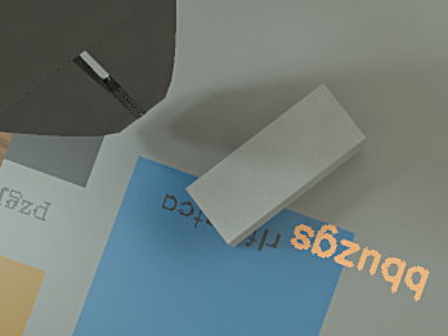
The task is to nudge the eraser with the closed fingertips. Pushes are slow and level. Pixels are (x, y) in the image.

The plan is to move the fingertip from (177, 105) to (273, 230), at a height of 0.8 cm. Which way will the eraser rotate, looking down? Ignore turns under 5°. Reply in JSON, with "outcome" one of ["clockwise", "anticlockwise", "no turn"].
{"outcome": "anticlockwise"}

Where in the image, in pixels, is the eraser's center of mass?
(277, 167)
